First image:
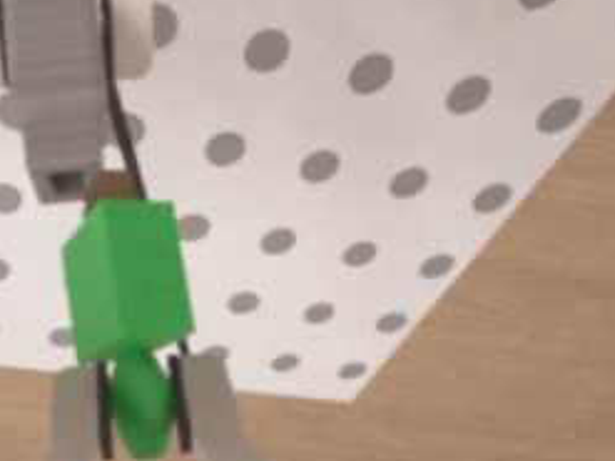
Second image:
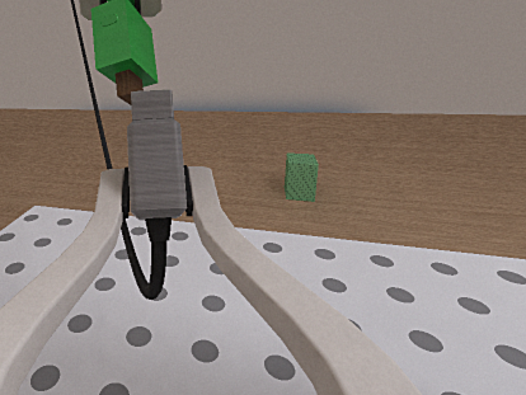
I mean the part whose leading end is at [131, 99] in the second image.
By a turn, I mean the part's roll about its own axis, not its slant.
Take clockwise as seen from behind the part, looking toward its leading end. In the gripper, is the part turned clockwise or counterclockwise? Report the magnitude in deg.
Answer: 23.5 degrees clockwise
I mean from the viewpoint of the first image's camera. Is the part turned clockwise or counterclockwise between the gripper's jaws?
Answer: Clockwise
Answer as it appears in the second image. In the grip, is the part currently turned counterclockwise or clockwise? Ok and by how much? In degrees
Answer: 23.5 degrees counterclockwise
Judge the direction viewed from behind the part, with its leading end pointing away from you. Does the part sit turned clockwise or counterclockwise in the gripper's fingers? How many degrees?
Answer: 23.5 degrees clockwise
